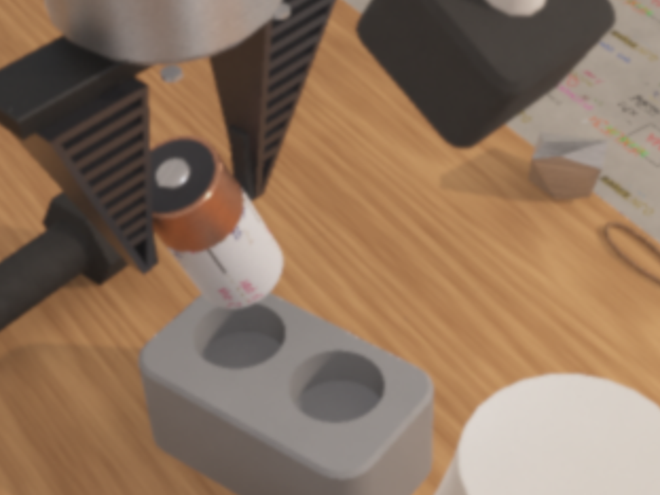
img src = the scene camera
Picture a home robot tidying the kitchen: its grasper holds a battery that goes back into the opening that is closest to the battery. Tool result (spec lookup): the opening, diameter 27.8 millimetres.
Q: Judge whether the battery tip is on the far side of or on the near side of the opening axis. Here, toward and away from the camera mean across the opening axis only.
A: Far side
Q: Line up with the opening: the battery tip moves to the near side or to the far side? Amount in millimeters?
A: 6.7 mm to the near side
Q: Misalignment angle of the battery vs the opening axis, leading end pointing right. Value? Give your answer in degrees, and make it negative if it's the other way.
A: 17
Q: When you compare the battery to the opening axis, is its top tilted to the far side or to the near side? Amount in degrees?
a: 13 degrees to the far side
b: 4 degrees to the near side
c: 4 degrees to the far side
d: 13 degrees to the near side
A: d
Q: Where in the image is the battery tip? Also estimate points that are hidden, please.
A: (240, 270)
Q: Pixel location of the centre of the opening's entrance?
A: (239, 334)
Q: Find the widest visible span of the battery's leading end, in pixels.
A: 89
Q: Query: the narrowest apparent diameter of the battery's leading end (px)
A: 71
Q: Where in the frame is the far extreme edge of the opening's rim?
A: (235, 302)
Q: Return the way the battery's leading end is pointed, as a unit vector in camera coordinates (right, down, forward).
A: [0.27, 0.48, 0.83]
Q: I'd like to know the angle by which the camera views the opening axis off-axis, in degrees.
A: 44
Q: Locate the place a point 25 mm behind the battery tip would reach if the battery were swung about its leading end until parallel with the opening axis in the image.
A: (233, 205)
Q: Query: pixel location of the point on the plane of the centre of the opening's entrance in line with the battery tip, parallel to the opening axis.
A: (246, 317)
